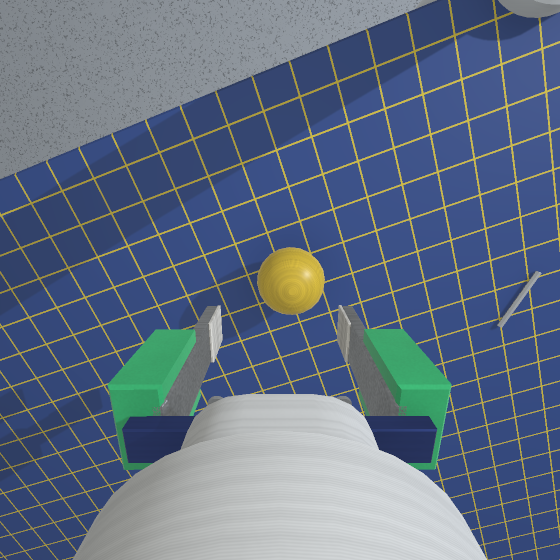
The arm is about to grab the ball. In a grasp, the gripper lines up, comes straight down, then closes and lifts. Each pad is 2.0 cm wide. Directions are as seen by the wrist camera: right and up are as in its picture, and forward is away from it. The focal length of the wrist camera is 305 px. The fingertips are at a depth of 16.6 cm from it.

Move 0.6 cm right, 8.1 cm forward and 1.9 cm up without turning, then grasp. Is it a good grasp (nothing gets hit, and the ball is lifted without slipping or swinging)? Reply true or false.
true
